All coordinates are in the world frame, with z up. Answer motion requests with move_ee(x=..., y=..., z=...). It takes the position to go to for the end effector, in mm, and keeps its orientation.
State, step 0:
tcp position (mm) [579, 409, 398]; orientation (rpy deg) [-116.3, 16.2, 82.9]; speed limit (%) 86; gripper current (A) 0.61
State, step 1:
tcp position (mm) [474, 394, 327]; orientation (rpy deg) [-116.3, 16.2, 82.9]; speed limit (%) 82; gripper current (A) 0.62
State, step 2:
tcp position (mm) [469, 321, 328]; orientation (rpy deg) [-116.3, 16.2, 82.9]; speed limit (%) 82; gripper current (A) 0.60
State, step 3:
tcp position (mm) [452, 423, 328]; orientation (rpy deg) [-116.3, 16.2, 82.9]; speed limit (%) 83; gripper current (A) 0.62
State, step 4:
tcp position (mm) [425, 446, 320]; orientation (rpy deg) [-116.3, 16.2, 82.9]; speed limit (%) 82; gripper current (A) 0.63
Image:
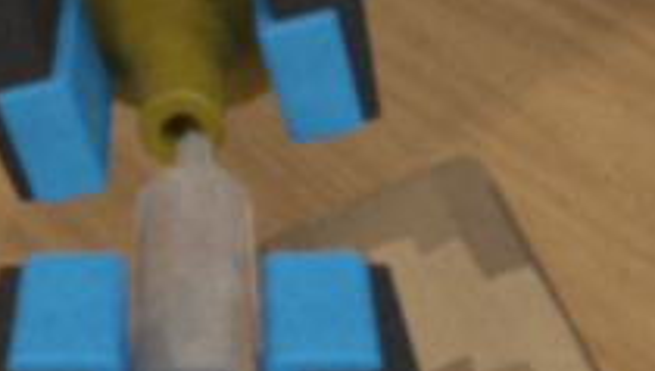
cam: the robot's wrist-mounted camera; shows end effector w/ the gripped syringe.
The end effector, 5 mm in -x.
move_ee(x=420, y=446, z=320)
